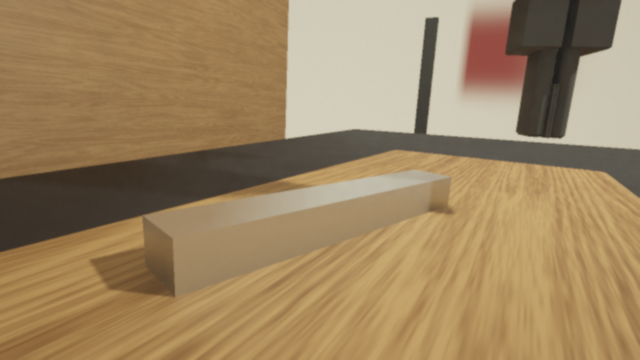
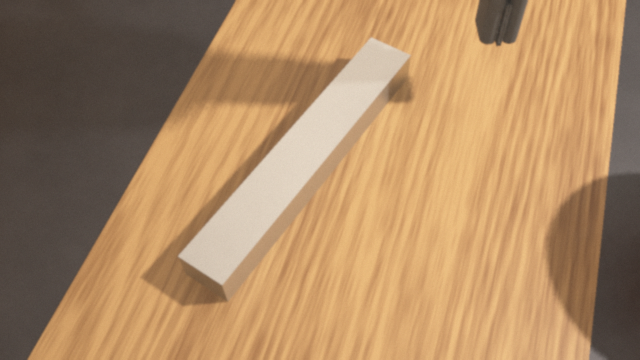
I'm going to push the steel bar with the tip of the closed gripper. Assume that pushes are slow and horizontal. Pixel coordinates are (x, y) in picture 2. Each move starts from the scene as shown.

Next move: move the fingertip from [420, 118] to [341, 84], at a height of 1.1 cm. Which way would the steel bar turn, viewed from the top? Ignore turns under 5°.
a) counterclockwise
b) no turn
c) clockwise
a

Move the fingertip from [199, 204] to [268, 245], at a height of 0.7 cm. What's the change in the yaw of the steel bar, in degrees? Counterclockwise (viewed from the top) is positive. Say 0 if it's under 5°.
22

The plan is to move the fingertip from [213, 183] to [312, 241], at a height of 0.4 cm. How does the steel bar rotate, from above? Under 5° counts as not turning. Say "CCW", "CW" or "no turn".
CCW

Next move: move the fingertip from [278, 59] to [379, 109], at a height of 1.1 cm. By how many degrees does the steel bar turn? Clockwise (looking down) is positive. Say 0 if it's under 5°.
24

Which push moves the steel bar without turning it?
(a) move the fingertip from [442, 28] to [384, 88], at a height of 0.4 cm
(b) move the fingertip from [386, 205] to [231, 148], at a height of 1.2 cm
(a)

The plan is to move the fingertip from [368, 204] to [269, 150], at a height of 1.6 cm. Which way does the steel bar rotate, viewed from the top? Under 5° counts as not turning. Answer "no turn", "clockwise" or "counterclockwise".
clockwise

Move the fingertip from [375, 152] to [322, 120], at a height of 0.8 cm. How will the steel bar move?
It slides, and turns counterclockwise by about 20° (seen from above).

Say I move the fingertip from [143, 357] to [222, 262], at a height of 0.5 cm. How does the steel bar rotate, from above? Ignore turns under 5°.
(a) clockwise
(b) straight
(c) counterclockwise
b

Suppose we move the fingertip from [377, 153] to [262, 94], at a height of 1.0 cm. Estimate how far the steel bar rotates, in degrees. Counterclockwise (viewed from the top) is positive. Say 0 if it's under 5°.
42

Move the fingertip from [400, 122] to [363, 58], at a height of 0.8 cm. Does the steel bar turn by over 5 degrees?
Yes.

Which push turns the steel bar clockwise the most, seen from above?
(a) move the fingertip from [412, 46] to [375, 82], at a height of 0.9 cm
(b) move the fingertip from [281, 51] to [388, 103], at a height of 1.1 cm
(b)

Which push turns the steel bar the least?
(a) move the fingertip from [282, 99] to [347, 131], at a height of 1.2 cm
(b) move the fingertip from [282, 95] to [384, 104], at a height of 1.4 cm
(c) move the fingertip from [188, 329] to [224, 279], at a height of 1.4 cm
(c)
